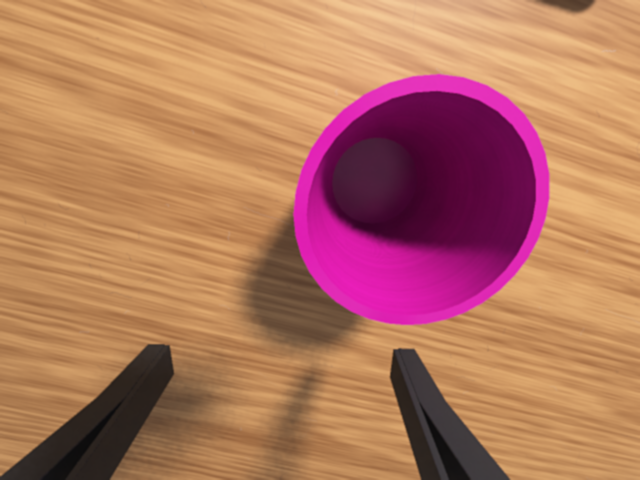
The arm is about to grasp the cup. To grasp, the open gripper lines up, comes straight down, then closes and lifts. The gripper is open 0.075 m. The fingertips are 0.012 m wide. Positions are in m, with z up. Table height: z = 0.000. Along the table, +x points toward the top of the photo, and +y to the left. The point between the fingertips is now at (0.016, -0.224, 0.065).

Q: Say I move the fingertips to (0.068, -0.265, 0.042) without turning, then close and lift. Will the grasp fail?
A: No.
